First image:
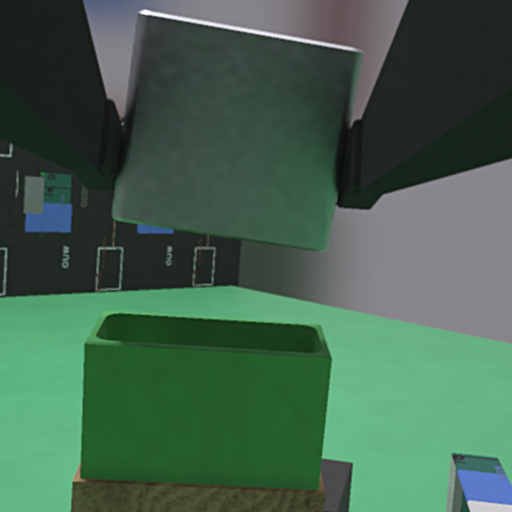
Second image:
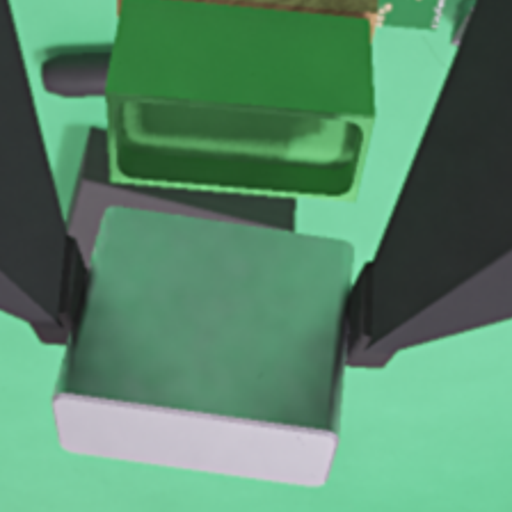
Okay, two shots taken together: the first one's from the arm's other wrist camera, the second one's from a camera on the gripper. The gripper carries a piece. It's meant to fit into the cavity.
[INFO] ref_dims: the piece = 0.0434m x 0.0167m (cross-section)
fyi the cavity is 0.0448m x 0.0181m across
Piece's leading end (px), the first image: (221, 229)
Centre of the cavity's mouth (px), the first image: (211, 332)
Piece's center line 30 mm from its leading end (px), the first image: (244, 82)
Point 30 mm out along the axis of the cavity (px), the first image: (221, 186)
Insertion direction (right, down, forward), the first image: [-0.08, 0.97, 0.21]
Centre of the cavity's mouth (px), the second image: (237, 151)
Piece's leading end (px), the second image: (228, 254)
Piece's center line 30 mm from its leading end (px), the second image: (203, 393)
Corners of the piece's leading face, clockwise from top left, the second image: (107, 204), (353, 241), (339, 299), (111, 266)
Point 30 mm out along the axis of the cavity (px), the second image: (230, 275)
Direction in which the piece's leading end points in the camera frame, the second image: [0.11, -0.83, 0.54]
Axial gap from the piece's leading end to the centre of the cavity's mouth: 20.5 mm
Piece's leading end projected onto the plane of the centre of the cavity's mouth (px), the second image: (233, 173)
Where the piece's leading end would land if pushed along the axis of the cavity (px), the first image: (214, 324)
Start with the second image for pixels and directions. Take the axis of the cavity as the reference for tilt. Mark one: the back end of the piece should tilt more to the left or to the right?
right
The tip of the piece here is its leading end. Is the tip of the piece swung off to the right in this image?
Yes.
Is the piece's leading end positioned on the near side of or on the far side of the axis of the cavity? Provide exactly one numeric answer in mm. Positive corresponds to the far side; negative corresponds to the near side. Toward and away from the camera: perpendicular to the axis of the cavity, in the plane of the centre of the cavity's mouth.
5.4
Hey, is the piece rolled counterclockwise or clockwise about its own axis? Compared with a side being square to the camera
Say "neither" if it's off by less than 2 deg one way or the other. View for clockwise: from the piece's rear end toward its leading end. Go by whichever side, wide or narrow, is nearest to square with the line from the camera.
Counterclockwise
